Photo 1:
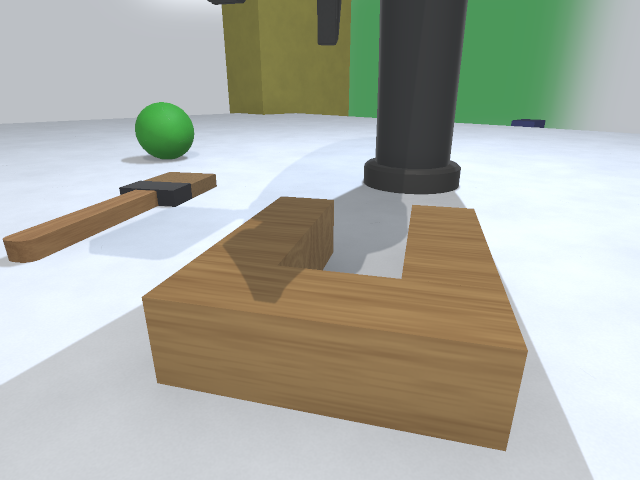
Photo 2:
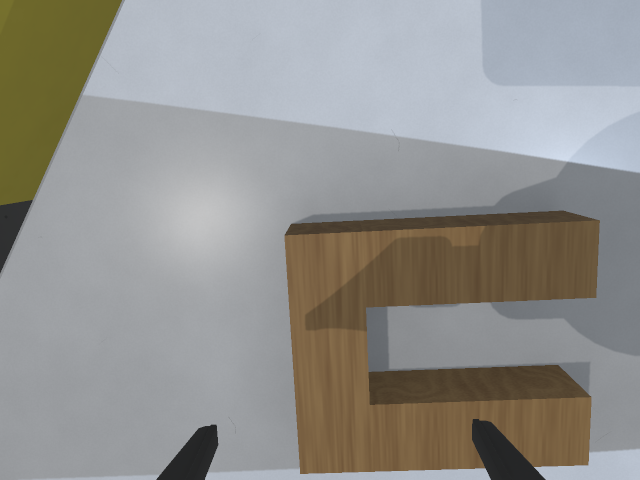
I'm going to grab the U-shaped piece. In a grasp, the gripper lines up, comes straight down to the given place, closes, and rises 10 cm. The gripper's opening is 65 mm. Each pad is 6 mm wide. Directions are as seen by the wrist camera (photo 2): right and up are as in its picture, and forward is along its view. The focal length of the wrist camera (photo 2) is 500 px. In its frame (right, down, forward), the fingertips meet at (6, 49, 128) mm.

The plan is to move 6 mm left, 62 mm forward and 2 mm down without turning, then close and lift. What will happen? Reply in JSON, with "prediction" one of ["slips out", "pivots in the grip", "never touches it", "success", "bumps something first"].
{"prediction": "never touches it"}

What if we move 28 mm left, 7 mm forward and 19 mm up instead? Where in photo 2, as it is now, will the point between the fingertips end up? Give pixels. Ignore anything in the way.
(240, 352)

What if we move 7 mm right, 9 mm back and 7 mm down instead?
(376, 476)

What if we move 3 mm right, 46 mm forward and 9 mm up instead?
(344, 354)
